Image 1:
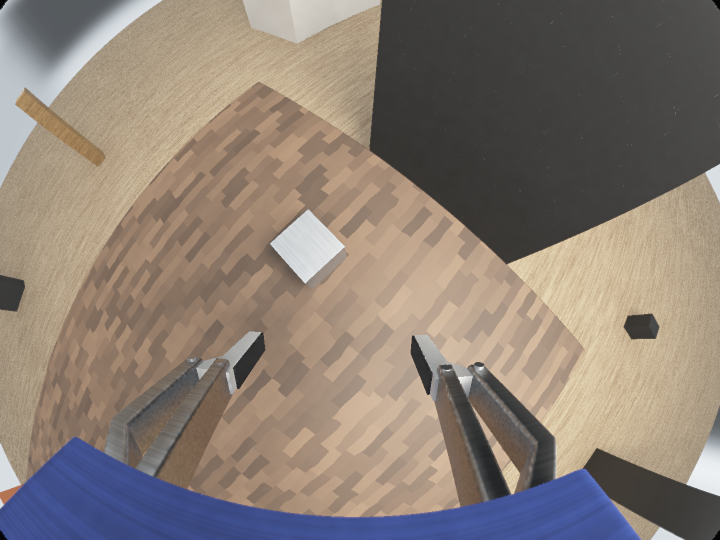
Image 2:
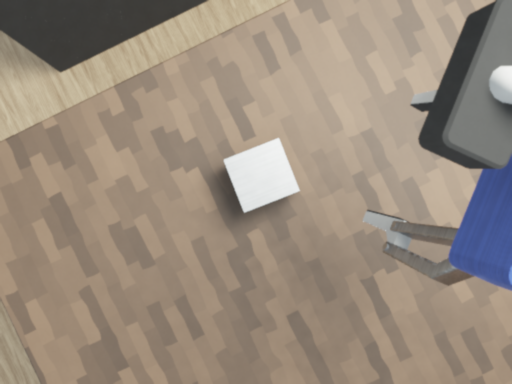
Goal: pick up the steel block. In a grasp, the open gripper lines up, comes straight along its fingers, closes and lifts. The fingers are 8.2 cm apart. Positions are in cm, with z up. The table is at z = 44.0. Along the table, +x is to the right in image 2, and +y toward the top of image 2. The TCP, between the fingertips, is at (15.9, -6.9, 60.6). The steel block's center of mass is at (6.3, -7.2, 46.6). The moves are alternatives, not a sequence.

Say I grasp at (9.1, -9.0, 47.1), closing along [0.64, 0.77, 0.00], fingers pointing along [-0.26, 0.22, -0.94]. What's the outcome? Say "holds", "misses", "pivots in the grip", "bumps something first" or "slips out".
slips out

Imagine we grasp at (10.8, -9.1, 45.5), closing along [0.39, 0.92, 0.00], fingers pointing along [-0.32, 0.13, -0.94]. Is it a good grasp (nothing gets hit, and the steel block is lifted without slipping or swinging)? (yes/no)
no

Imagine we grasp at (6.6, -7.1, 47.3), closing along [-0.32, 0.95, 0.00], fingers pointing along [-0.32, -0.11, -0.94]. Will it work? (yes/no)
yes
